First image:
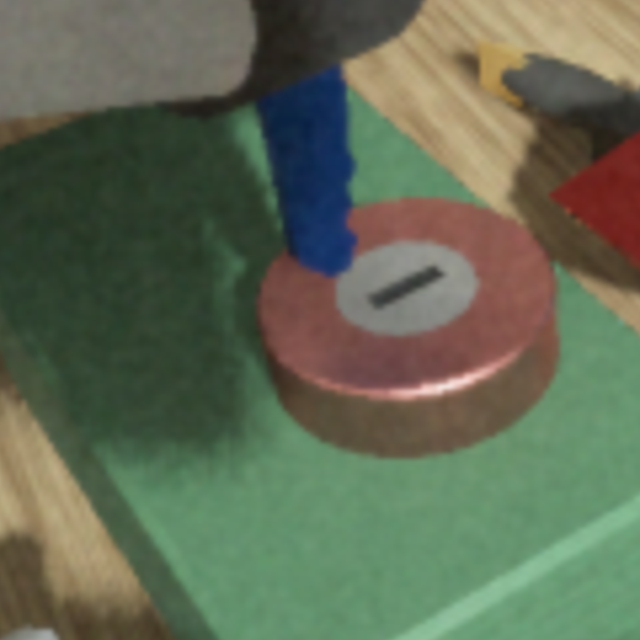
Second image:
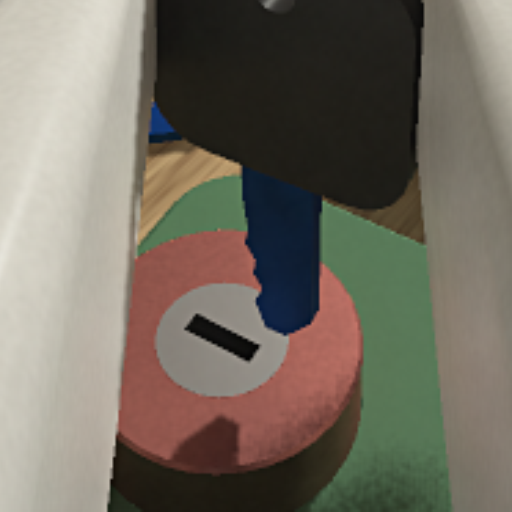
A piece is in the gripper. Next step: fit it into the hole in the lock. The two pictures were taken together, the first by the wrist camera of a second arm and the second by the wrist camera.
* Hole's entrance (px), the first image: (405, 286)
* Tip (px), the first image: (335, 268)
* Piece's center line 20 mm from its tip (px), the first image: (297, 71)
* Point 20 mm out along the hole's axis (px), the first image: (378, 104)
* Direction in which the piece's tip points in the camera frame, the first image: [0.05, 0.69, 0.72]
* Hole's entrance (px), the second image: (222, 337)
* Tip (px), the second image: (280, 324)
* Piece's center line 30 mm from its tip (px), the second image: (281, 80)
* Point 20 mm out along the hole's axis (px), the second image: (219, 188)
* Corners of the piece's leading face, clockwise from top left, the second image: (274, 312), (294, 321), (285, 336), (265, 327)
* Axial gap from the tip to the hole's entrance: 5.8 mm
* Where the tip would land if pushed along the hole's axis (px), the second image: (279, 366)
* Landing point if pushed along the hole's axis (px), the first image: (345, 316)
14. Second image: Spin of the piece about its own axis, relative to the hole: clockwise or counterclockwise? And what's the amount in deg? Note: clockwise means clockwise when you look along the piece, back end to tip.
Counterclockwise, 3 deg
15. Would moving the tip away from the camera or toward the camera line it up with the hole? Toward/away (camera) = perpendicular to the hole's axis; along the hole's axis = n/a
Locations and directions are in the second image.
Away
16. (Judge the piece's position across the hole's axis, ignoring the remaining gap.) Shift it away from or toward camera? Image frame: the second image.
Away
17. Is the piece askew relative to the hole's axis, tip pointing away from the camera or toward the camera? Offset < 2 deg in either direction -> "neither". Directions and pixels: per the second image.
neither
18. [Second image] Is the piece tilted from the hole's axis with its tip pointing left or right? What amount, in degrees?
0 deg
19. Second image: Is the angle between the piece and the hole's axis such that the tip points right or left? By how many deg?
0 deg
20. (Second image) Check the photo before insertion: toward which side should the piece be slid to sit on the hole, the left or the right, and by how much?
The left, 5.7 mm
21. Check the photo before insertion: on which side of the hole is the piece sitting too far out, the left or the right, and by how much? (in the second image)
The right, 5.7 mm
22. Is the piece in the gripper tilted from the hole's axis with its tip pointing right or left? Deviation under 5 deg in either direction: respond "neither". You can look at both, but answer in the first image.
neither
